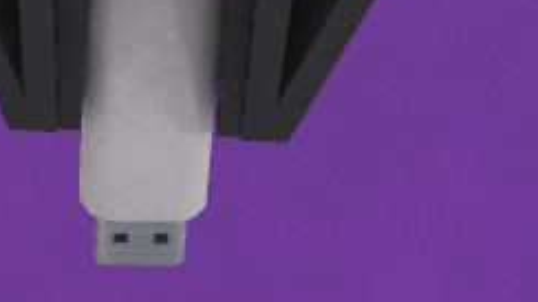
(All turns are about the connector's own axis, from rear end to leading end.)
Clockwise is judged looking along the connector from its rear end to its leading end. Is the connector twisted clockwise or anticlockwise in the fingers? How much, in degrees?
anticlockwise, 4.6°
